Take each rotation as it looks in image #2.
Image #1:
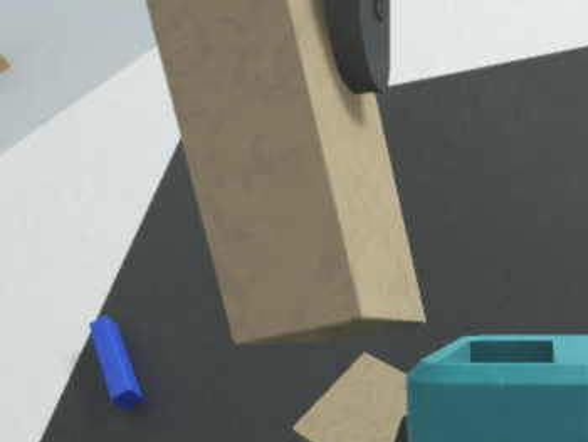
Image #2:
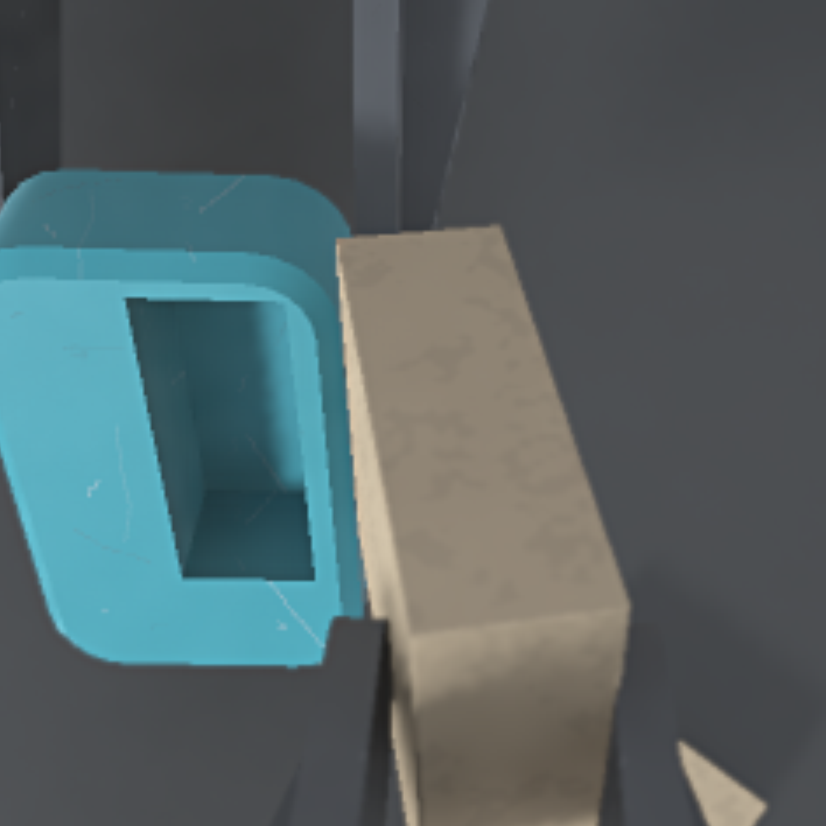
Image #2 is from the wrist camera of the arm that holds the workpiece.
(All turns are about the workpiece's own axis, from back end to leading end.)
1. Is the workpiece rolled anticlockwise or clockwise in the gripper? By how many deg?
0 deg
